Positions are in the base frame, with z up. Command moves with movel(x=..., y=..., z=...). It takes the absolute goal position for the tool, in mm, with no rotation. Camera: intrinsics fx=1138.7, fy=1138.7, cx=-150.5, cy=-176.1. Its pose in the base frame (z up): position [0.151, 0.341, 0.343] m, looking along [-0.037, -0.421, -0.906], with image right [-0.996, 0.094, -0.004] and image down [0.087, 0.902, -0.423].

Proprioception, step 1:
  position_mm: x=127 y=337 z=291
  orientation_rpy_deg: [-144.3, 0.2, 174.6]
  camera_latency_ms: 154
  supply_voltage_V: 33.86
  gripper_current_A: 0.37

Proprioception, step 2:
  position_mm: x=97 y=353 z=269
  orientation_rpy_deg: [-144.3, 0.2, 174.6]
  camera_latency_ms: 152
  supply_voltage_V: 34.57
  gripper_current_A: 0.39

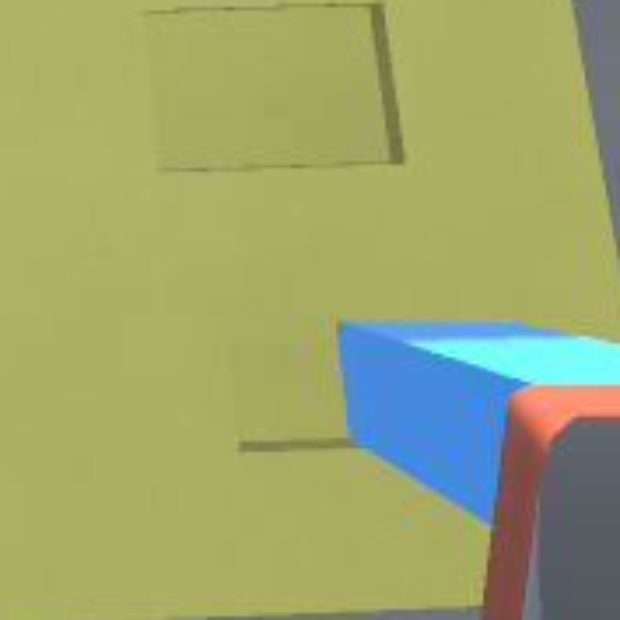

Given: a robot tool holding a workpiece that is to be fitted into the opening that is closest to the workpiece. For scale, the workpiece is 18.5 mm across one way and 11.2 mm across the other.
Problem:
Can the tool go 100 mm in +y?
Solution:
movel(x=97, y=453, z=269)
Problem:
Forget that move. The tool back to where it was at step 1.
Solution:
movel(x=127, y=337, z=291)
